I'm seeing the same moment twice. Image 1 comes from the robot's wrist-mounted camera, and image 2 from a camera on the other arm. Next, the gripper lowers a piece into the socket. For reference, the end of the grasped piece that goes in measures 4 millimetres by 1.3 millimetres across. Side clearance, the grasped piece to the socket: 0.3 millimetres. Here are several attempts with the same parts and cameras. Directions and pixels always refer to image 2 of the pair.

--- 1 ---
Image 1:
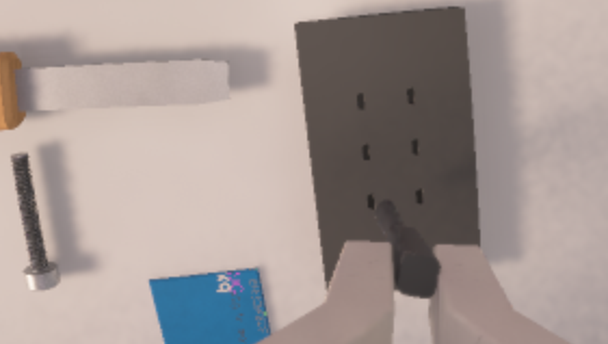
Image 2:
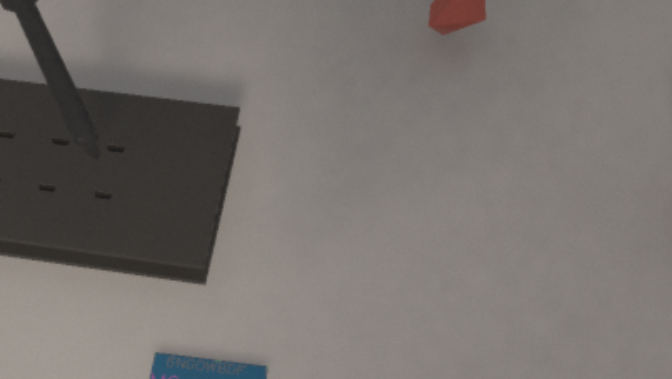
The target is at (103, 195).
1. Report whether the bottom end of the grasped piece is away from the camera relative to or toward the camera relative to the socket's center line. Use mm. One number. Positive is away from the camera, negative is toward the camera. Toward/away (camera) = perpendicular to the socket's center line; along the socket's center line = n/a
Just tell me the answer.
3
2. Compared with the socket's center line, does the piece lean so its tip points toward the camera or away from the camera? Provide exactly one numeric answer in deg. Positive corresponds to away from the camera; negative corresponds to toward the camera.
-6
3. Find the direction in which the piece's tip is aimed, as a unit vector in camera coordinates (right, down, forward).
[0.24, 0.42, 0.87]

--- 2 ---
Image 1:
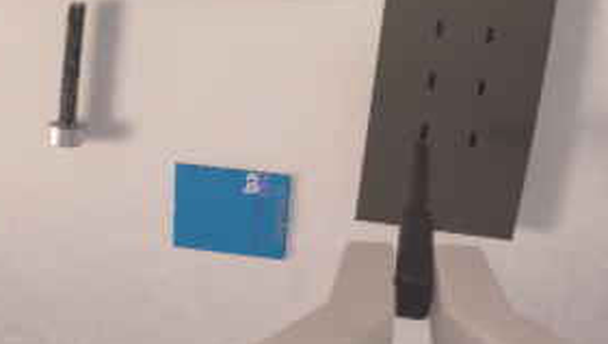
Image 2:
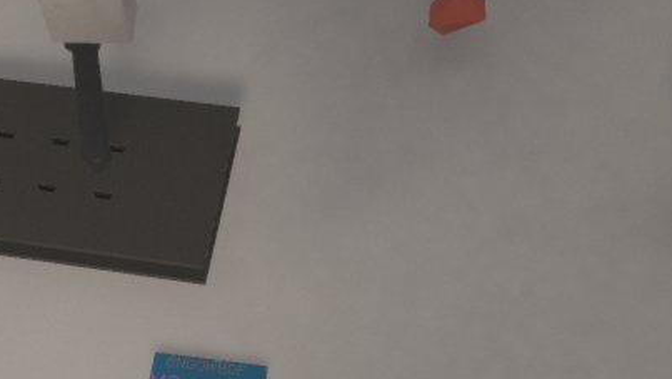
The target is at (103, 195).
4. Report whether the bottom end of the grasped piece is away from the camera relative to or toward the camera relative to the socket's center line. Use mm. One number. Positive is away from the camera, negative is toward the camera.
-2
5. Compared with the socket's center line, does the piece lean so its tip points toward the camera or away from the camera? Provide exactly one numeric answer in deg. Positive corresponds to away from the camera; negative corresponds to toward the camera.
5
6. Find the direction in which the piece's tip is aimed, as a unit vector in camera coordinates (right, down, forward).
[0.00, 0.30, 0.95]

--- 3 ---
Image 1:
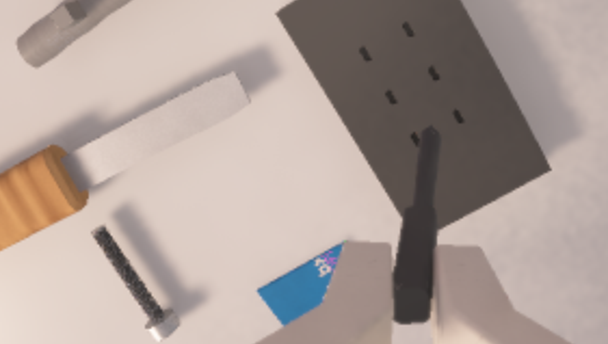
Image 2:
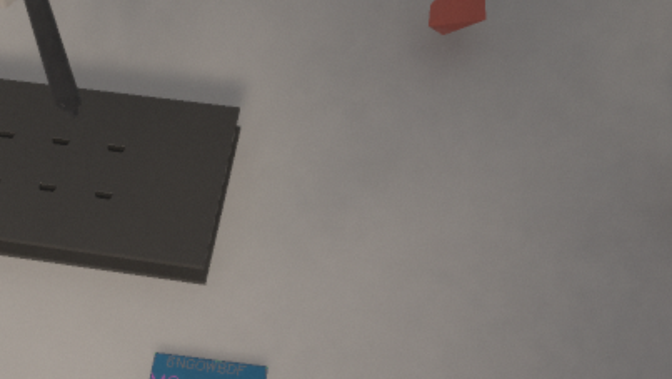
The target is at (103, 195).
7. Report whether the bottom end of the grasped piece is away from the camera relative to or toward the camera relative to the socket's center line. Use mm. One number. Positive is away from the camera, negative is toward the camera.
9
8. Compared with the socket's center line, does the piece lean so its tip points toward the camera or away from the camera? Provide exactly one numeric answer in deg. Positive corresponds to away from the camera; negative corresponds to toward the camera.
8
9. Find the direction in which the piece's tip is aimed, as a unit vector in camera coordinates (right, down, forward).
[0.07, 0.23, 0.97]
